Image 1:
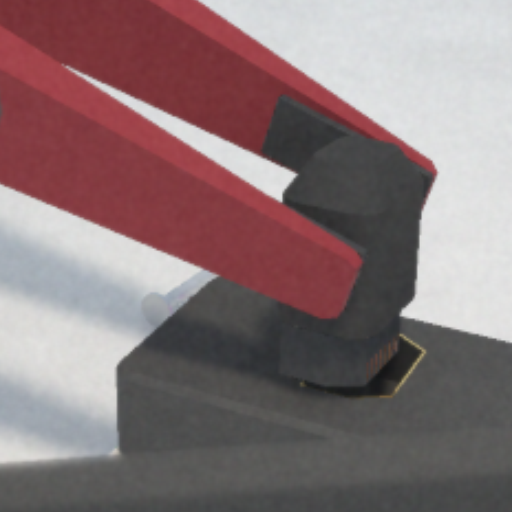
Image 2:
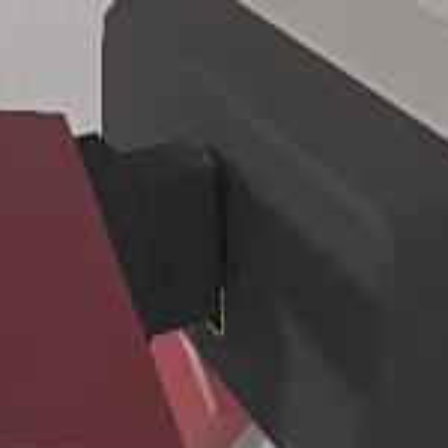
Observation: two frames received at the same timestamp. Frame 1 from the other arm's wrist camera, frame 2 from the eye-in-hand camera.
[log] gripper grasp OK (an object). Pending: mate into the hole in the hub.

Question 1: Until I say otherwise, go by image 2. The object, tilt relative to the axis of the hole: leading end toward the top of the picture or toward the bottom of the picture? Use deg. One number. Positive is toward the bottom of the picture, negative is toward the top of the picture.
-5
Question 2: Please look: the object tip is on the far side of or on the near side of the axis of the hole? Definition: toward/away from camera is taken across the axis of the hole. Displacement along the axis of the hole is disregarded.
near side
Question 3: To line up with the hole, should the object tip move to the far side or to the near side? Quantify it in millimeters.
far side, 5 mm
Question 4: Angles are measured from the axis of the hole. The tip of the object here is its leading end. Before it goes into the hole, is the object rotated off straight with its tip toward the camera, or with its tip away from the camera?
It's rotated with its tip toward the camera.
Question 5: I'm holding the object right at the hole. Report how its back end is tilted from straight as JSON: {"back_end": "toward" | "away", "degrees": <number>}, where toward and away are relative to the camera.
{"back_end": "away", "degrees": 3}
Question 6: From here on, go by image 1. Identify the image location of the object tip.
[343, 359]
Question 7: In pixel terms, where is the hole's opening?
[368, 363]
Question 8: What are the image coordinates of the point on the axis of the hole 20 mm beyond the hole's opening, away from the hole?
[371, 258]
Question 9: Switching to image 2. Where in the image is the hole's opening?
[199, 233]
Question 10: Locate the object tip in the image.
[194, 216]
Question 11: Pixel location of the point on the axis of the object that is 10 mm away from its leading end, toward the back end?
[121, 237]
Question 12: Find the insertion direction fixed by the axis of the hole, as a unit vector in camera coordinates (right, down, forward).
[0.95, -0.15, 0.27]
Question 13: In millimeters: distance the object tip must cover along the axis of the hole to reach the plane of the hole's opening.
2 mm
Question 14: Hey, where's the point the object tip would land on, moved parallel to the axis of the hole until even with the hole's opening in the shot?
[210, 213]
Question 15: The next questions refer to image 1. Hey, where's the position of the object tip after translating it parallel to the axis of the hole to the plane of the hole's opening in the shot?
[343, 371]
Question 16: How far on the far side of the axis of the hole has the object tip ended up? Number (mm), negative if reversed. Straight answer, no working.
-3
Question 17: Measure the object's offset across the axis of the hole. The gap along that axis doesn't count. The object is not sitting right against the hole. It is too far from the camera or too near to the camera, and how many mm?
Too near to the camera, by 3 mm.
